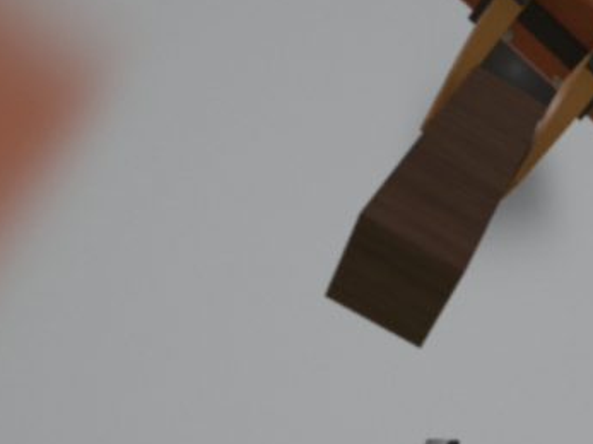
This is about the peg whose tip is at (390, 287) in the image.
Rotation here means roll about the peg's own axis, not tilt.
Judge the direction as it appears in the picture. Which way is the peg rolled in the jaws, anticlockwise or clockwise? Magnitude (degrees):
anticlockwise, 12°

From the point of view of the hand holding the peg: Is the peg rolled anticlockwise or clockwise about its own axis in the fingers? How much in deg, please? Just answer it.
clockwise, 12°

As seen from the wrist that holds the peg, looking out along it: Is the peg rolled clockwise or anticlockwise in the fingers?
clockwise
